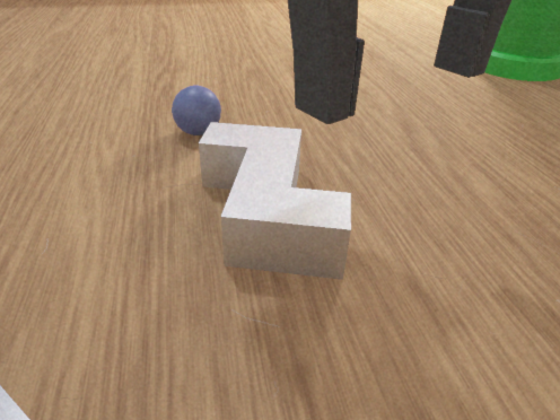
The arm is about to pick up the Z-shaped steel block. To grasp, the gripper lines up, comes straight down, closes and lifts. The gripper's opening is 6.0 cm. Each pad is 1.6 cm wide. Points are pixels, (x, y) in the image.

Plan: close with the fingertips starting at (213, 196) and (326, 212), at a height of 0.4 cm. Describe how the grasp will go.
It's held firmly, and lifts cleanly.
